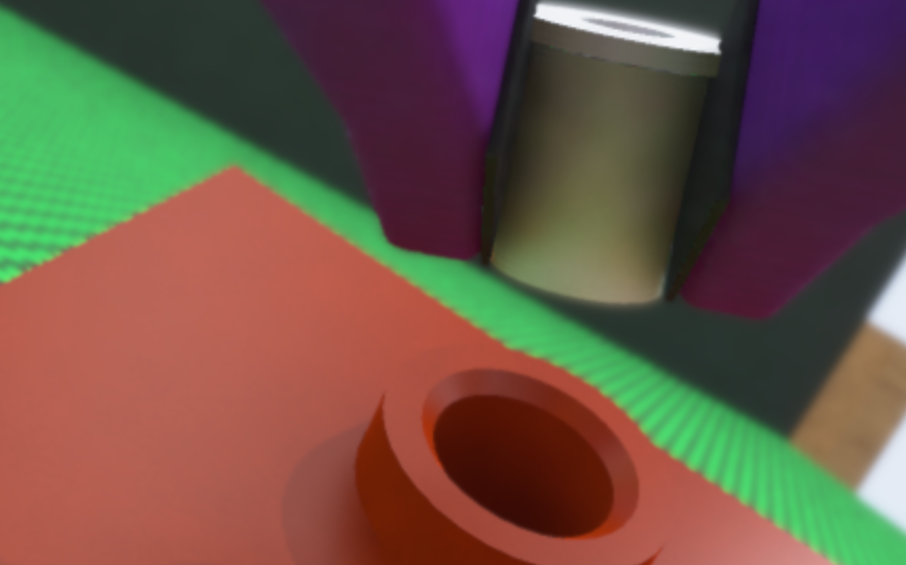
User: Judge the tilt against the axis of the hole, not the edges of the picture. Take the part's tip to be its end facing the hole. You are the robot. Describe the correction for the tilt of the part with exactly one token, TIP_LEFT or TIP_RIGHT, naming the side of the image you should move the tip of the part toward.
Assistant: TIP_LEFT
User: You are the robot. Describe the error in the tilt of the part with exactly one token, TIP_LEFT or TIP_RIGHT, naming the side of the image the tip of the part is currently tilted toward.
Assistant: TIP_RIGHT
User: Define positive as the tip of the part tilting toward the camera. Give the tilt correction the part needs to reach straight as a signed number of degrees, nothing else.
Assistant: -14
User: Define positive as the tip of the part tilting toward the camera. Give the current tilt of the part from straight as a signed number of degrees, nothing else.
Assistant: 14
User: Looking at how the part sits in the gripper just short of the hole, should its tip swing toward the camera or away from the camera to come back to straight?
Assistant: Its tip should swing 14° away from the camera.
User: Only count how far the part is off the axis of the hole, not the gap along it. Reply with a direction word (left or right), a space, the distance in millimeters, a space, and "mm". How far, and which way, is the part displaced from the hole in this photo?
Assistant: left 4 mm
